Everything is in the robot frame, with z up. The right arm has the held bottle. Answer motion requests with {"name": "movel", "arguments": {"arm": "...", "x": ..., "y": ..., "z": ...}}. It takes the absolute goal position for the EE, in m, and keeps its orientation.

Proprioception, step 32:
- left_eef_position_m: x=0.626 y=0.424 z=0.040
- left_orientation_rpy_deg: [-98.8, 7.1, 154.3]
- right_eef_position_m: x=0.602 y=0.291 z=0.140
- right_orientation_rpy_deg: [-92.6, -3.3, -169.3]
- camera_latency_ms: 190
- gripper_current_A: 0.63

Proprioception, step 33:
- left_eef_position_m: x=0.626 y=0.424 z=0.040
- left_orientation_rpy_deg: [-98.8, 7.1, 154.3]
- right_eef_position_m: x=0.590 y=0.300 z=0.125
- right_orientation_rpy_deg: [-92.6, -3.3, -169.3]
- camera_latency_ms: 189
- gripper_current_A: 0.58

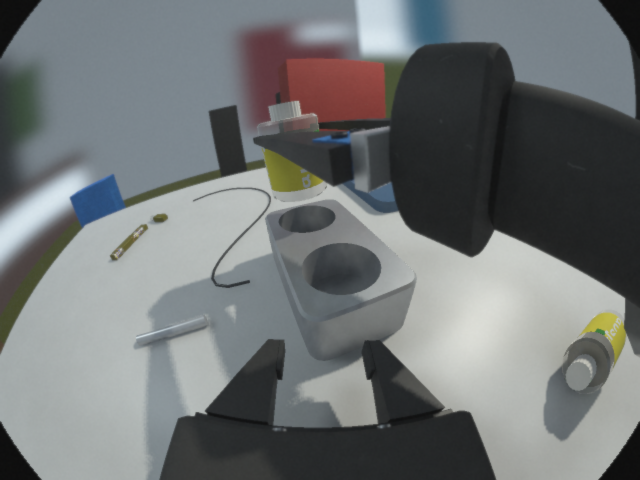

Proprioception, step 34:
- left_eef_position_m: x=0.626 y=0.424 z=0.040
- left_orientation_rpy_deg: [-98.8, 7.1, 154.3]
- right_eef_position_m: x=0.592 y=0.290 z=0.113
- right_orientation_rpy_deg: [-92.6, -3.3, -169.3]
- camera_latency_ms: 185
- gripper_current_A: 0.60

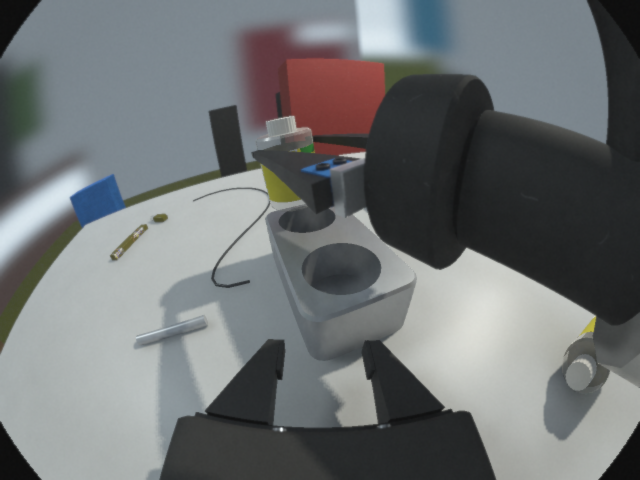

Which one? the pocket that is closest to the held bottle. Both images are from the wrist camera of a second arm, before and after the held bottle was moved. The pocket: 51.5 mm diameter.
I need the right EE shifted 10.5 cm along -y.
{"name": "movel", "arguments": {"arm": "right", "x": 0.592, "y": 0.185, "z": 0.113}}
